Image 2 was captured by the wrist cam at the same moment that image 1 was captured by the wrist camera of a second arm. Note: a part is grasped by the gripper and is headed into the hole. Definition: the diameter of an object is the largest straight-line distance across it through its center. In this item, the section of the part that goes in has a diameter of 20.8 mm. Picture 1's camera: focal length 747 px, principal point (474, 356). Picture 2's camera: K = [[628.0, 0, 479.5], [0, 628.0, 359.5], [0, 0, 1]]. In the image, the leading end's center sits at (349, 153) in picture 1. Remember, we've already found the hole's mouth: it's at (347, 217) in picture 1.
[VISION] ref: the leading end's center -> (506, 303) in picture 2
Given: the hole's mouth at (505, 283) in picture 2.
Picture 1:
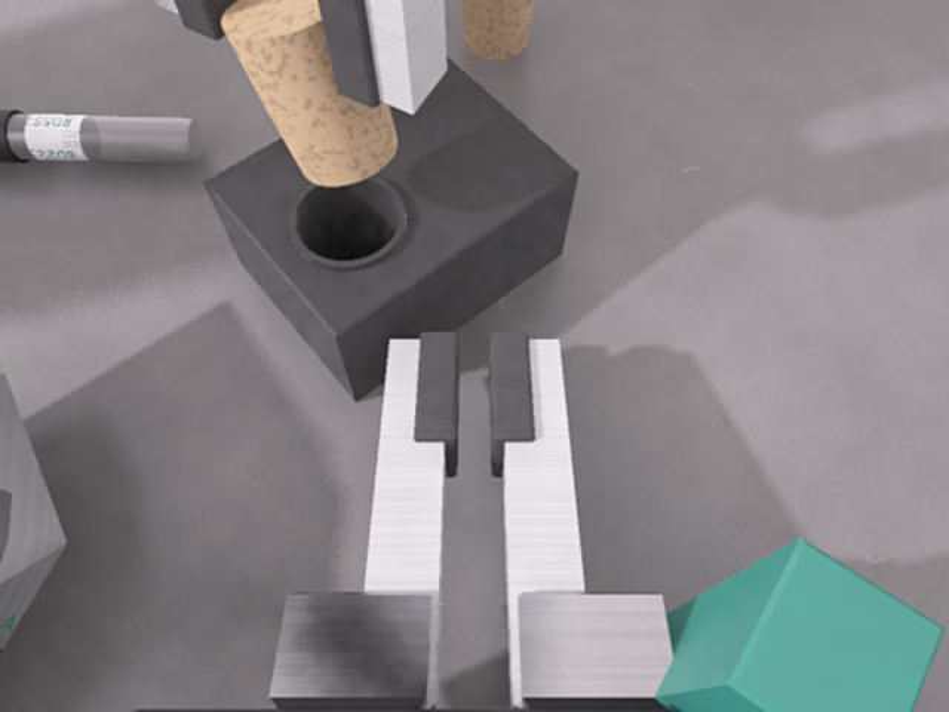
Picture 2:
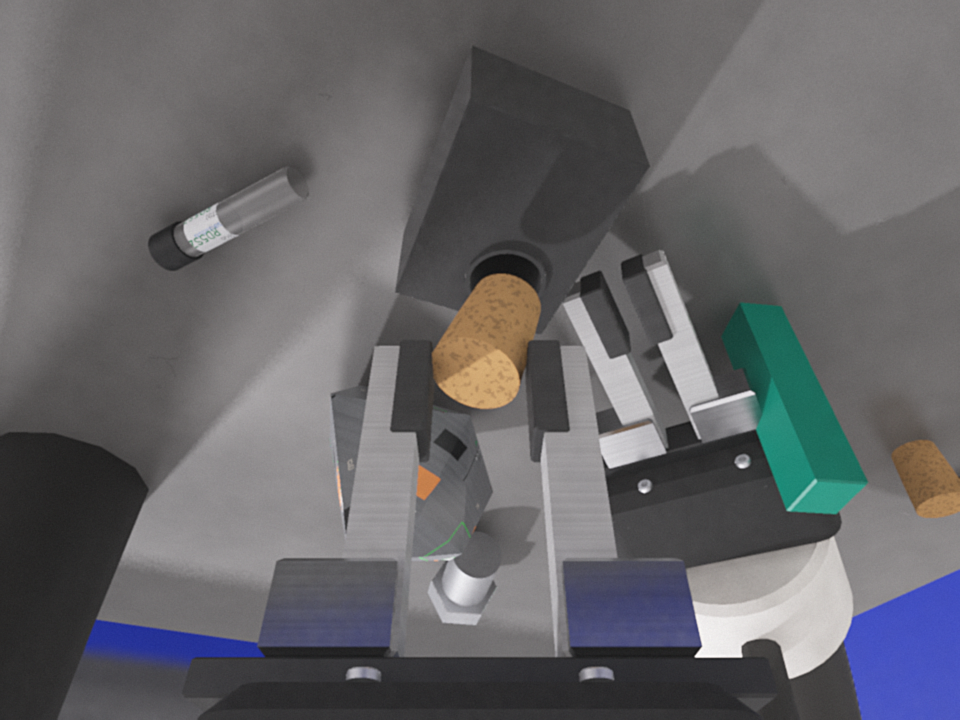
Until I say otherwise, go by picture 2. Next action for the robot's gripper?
Swing the part's tail end 17 degrees right and 6 degrees away from the camera, pivoting on its leading end. Move the part 4.6 mm away from the camera. Then guide it straight in.
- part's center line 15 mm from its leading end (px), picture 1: (320, 81)
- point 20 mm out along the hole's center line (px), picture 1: (331, 148)
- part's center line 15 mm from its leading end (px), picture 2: (490, 337)
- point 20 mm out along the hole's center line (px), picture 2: (507, 331)
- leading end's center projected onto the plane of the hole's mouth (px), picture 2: (505, 270)
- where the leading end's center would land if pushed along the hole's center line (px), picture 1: (358, 201)
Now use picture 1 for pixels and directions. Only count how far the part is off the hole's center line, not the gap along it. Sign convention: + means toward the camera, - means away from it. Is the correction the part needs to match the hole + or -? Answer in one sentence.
The correction is +.
